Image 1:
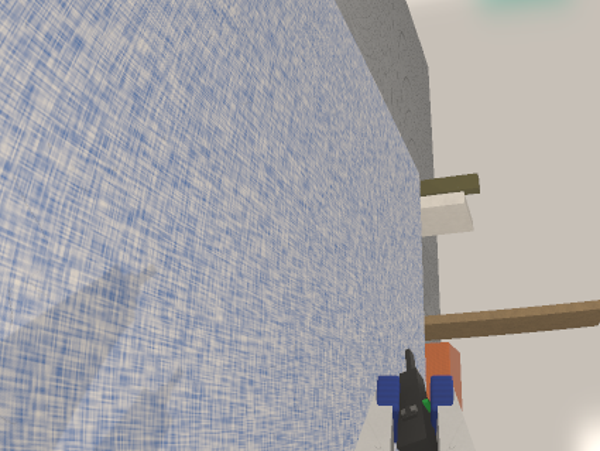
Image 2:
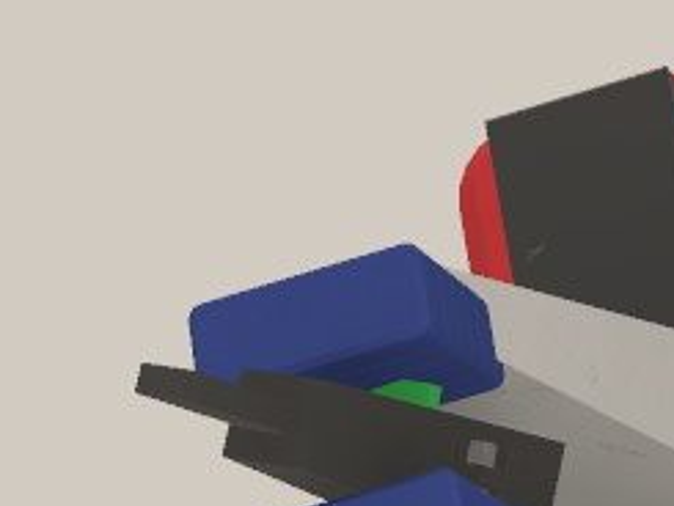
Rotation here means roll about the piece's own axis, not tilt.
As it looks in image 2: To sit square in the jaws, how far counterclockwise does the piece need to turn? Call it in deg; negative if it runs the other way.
25.0

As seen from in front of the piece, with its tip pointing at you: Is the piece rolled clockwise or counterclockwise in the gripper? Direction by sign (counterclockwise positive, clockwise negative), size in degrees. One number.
-25.0

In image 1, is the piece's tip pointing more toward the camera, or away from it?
away
